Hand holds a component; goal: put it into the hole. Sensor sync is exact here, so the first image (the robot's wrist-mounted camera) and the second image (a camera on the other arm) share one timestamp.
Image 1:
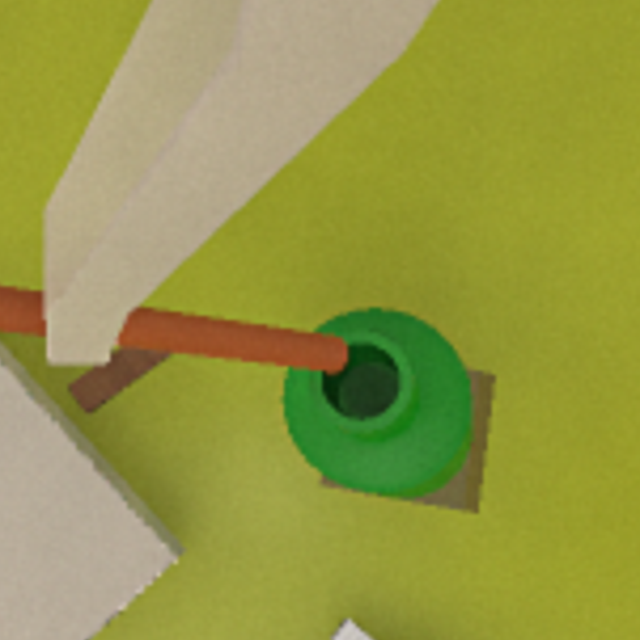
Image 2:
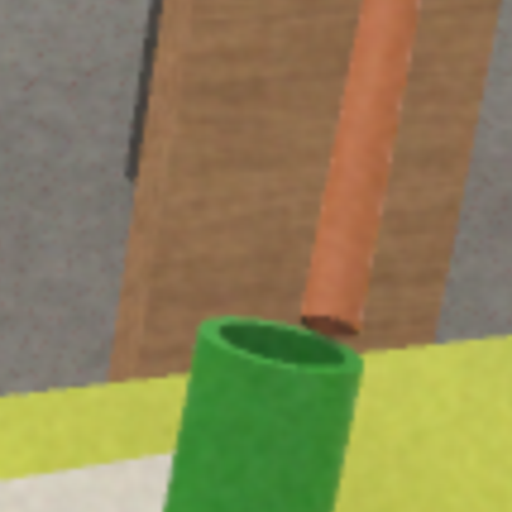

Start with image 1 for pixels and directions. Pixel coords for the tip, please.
(333, 353)
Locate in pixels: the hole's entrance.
(360, 381)
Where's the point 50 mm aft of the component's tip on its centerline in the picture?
(102, 322)
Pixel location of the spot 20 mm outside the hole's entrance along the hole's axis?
(349, 367)
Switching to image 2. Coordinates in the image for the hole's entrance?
(280, 344)
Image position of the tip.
(329, 326)
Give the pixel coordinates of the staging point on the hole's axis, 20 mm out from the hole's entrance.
(319, 151)
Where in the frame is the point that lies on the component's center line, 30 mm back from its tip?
(379, 66)
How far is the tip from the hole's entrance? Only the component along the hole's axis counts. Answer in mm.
2 mm
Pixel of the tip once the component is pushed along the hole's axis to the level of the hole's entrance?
(325, 343)
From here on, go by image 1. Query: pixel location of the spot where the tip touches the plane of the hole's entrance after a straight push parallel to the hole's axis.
(334, 355)
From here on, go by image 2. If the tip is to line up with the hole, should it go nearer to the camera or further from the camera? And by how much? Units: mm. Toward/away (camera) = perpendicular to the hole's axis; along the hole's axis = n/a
Nearer, 4 mm
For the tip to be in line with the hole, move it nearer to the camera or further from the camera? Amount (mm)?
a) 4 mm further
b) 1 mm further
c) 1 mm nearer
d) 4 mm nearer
d
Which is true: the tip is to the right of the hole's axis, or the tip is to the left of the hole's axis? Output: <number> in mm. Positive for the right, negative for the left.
4
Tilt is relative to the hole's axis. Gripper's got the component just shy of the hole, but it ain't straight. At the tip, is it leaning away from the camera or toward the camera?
Toward
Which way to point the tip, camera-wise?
Away from the camera.
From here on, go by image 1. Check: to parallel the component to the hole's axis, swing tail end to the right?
Yes
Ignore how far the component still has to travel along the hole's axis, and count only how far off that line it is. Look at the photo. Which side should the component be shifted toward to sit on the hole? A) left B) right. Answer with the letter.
B
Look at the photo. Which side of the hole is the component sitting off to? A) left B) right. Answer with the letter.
A
